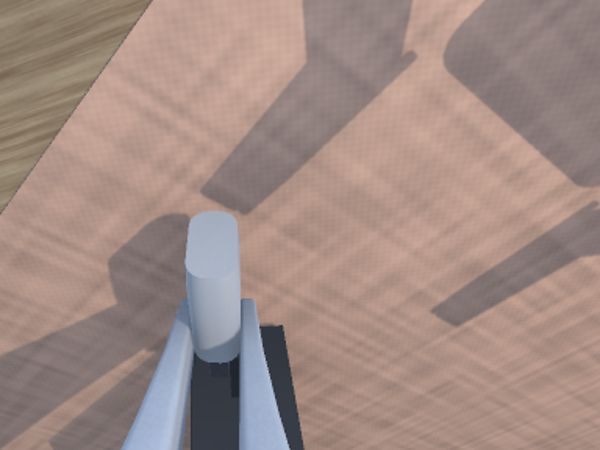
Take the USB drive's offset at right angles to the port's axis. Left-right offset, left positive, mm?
4 mm

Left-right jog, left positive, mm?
-4 mm

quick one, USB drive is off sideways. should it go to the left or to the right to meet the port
to the right

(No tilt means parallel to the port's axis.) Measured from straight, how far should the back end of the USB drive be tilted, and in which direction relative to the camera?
2.0°, away from the camera

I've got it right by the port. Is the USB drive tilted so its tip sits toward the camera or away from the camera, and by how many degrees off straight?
Tip away from the camera, 2.0°

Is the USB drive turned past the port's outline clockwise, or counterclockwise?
clockwise
